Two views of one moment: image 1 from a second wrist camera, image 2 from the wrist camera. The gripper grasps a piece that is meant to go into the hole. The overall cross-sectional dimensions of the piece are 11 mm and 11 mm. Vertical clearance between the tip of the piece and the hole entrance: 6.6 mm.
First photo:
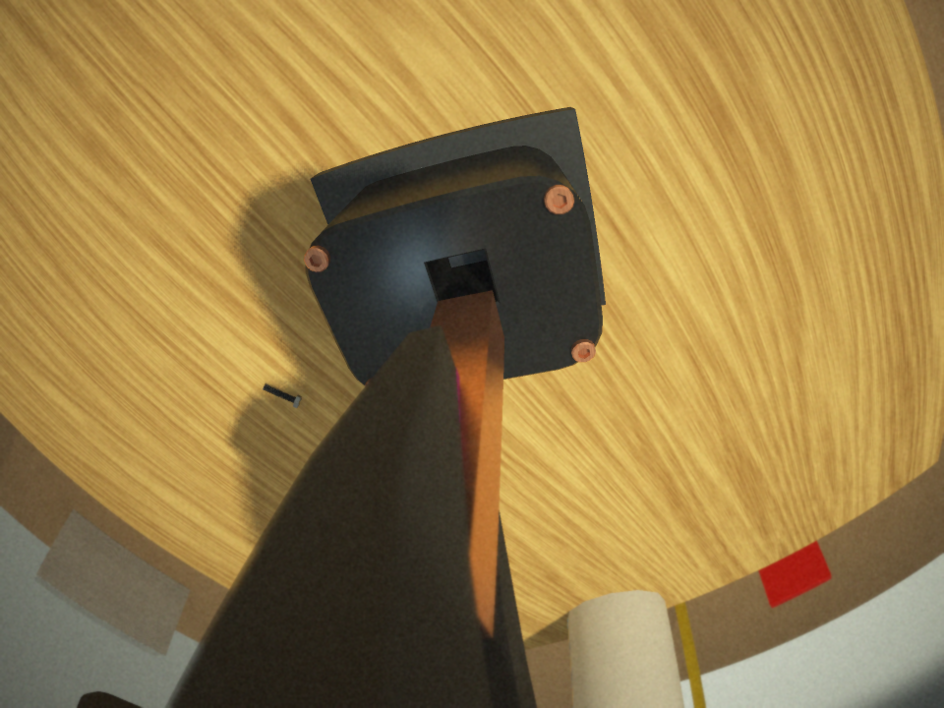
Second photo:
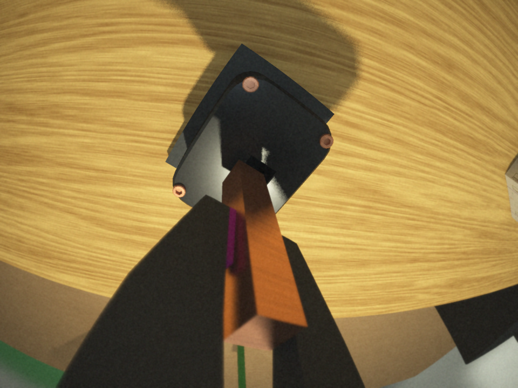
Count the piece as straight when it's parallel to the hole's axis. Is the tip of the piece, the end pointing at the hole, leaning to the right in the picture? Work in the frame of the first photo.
Yes
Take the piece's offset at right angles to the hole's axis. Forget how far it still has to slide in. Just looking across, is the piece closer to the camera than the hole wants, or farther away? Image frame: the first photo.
farther away
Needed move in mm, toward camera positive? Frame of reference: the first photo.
4.6 mm
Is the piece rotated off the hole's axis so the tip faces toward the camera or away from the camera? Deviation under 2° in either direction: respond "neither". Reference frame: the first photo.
neither
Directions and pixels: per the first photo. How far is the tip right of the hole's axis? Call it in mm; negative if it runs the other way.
2.6
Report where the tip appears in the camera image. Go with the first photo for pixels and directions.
(471, 319)
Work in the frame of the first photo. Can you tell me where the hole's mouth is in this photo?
(462, 283)
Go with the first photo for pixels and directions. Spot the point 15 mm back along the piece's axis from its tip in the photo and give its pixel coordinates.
(465, 362)
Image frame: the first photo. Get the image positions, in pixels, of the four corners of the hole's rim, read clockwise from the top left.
(426, 263), (484, 250), (497, 302), (442, 313)
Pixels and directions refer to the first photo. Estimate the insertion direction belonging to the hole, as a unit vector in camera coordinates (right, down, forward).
[0.04, -0.58, 0.81]
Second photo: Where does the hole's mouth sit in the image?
(254, 175)
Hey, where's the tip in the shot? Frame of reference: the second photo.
(243, 178)
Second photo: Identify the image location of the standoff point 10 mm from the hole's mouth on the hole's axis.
(256, 188)
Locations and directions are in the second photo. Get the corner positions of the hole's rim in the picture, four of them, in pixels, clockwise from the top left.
(251, 156), (276, 172), (258, 194), (233, 179)
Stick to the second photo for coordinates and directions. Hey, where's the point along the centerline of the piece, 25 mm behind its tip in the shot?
(248, 219)
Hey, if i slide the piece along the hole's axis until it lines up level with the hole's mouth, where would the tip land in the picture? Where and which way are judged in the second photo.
(242, 170)
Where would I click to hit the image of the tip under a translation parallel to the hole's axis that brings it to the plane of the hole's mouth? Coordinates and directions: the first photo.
(473, 303)
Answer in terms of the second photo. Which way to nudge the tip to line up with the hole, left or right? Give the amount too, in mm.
4.6 mm right
